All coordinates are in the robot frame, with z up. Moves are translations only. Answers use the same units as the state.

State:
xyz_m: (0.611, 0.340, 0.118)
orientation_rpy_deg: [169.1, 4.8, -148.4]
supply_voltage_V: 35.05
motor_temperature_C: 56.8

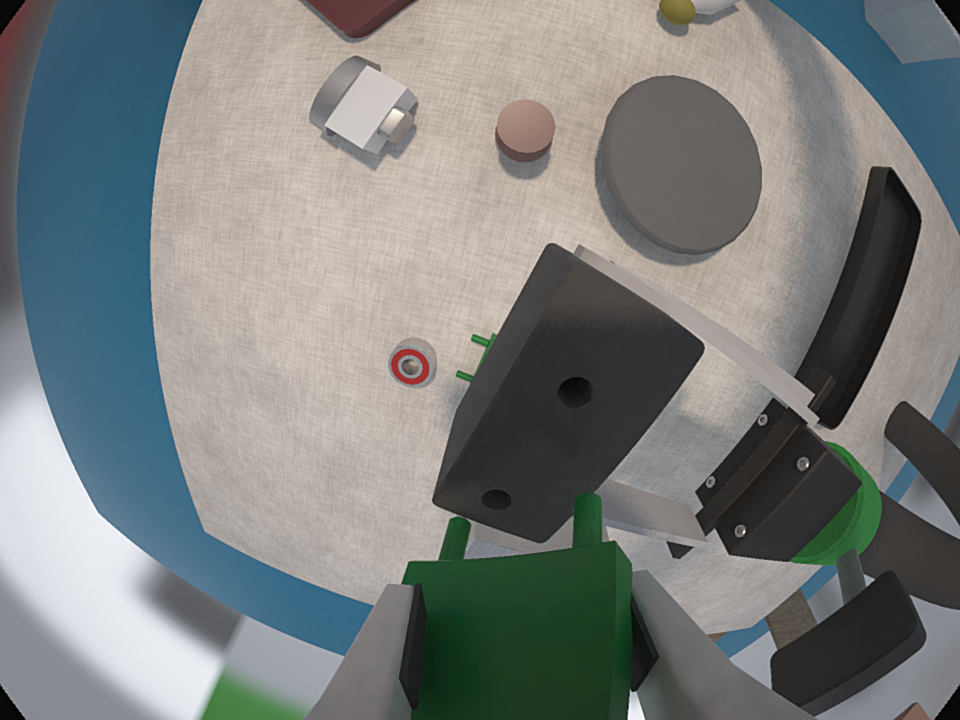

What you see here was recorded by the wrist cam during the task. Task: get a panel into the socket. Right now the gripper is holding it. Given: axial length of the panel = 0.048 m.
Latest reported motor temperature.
56.8 C
